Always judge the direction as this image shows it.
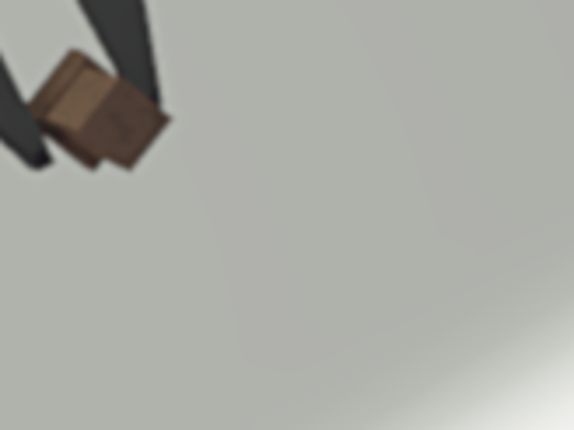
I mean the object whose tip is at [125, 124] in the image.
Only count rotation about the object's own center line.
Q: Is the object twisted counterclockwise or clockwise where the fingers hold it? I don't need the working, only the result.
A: Counterclockwise

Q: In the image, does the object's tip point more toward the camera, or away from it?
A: Toward
